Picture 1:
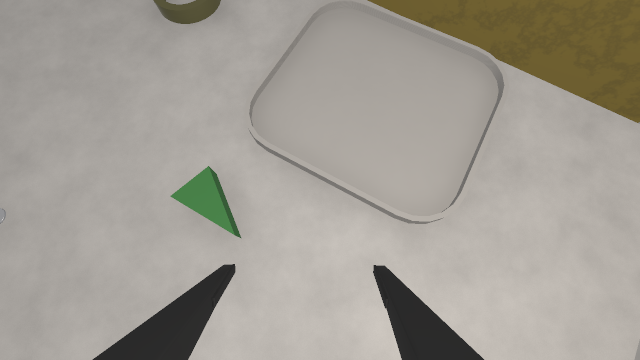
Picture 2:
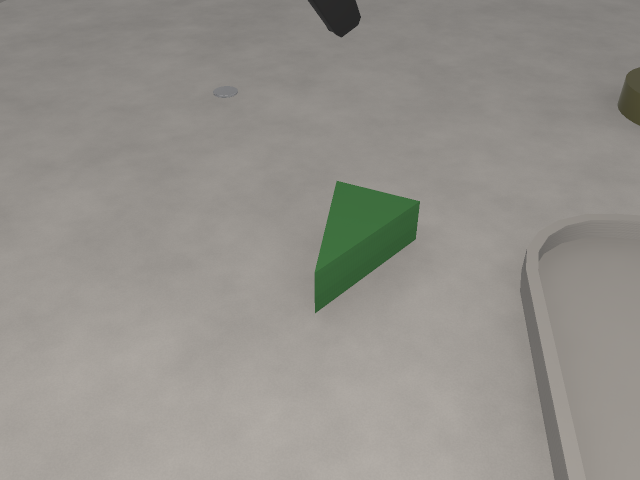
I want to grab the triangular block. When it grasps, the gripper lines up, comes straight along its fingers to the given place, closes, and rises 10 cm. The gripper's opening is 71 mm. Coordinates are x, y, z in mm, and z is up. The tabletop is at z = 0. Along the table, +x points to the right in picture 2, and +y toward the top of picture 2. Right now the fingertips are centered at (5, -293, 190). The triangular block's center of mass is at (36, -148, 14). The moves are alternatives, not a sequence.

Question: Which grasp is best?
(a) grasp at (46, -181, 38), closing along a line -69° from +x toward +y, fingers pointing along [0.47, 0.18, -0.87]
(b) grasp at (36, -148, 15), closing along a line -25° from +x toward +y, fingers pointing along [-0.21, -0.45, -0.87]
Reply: (b)

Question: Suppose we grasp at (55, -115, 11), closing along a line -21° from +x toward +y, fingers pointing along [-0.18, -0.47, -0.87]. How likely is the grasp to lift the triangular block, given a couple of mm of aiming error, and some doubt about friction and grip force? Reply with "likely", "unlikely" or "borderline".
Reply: unlikely

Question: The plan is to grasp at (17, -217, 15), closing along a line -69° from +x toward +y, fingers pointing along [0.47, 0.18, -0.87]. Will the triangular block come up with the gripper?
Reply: No.

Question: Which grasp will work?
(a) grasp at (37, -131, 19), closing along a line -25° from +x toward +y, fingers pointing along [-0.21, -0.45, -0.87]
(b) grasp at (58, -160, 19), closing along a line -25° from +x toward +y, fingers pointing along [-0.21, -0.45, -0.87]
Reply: (a)

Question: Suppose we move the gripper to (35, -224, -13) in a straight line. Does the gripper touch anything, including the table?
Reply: Yes.

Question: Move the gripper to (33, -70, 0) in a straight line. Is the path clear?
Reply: No

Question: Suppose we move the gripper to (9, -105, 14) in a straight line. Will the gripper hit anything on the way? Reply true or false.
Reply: true
